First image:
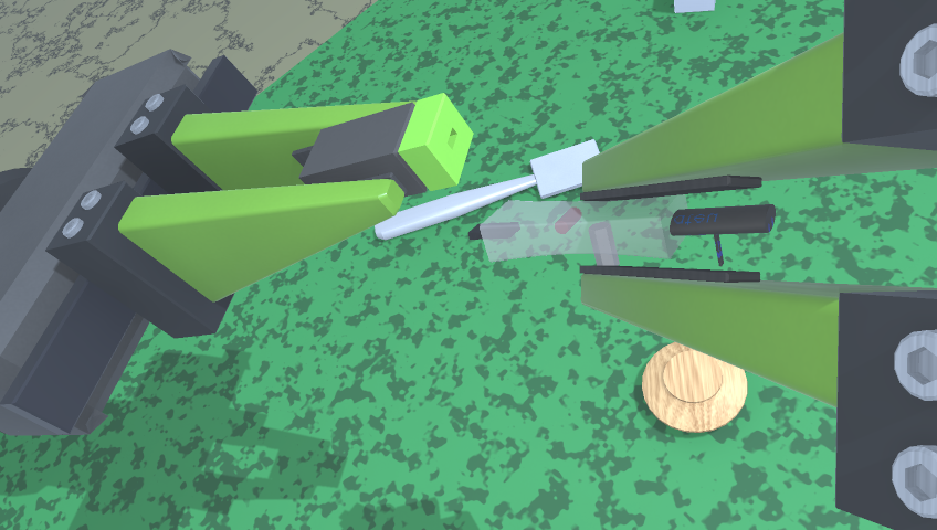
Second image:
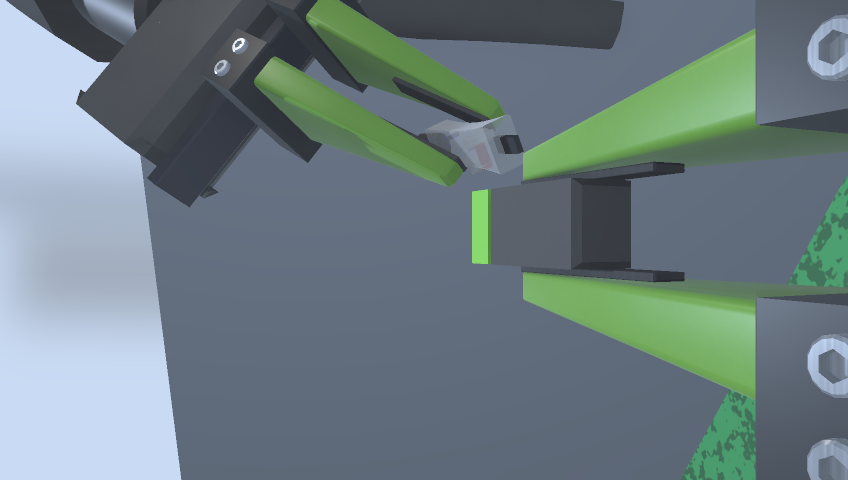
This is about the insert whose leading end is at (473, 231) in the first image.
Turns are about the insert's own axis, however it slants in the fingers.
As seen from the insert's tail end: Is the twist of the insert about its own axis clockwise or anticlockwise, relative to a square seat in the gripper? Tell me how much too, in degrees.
anticlockwise, 27 degrees
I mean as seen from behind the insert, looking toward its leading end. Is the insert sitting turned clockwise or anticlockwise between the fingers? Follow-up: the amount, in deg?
anticlockwise, 27 degrees
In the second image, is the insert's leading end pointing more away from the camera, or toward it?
toward
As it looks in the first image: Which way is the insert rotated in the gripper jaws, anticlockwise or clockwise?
anticlockwise
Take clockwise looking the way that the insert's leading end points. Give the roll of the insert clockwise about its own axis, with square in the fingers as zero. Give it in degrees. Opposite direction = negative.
-27
